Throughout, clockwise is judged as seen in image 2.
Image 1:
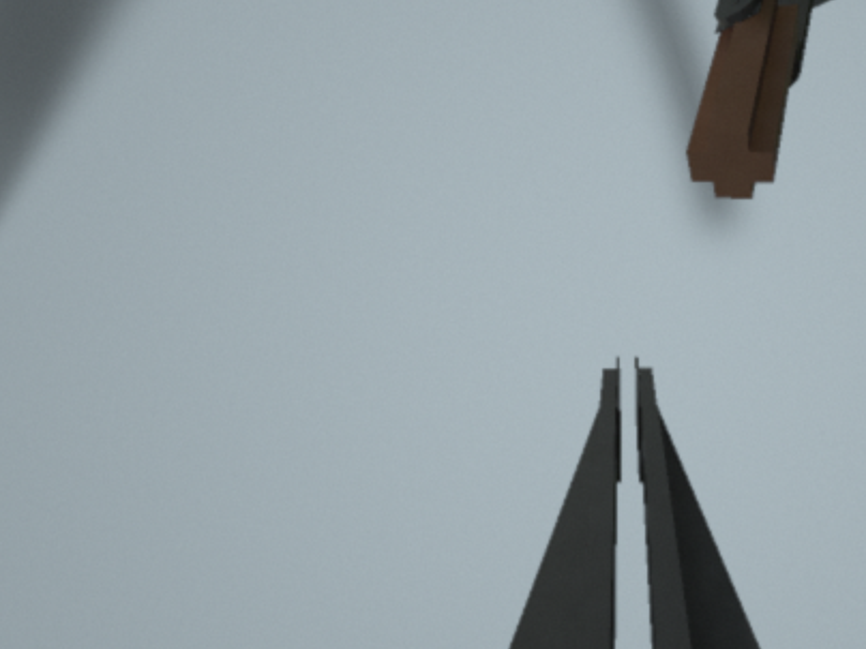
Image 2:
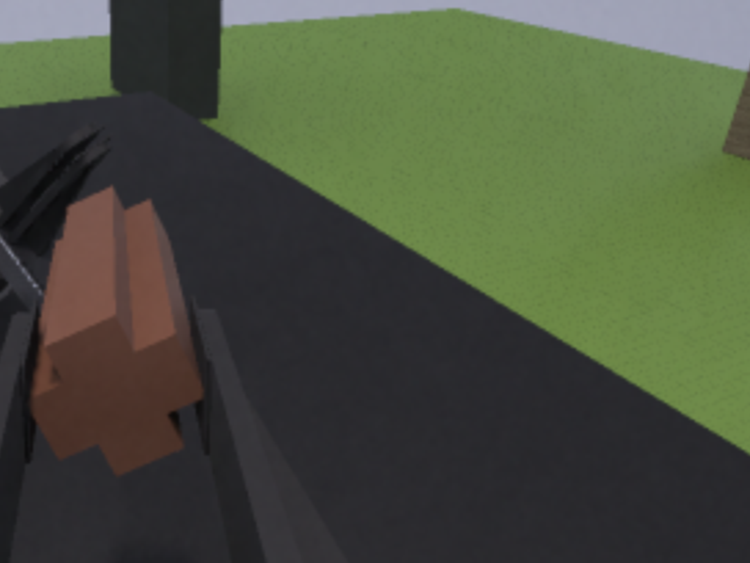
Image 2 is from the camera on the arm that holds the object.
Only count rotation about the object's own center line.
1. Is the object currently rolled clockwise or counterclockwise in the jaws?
Counterclockwise
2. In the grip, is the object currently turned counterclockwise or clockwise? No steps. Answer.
Counterclockwise
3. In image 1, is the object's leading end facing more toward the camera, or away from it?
Toward
